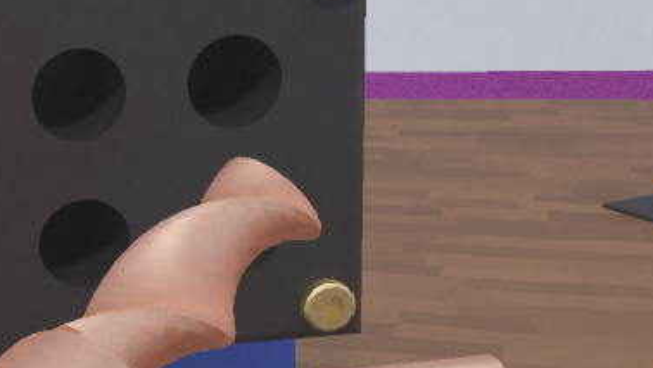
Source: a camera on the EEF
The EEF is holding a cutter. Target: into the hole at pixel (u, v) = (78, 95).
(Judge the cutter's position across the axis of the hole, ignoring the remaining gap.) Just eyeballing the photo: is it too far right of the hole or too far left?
It's too far right.
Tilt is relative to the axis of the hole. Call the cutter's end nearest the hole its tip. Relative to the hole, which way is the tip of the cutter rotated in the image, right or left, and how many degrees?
Right, 33 degrees
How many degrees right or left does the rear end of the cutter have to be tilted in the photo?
33° right.
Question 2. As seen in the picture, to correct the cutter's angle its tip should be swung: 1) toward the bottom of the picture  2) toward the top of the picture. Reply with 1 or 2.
1
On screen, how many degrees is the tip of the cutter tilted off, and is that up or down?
3°, up
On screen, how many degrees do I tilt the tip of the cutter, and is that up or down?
3°, down
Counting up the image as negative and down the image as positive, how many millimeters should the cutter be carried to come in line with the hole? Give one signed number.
-4.1 mm
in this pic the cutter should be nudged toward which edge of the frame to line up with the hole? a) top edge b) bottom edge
a
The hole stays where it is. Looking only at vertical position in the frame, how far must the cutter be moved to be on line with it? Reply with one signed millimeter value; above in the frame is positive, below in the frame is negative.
+4.1 mm
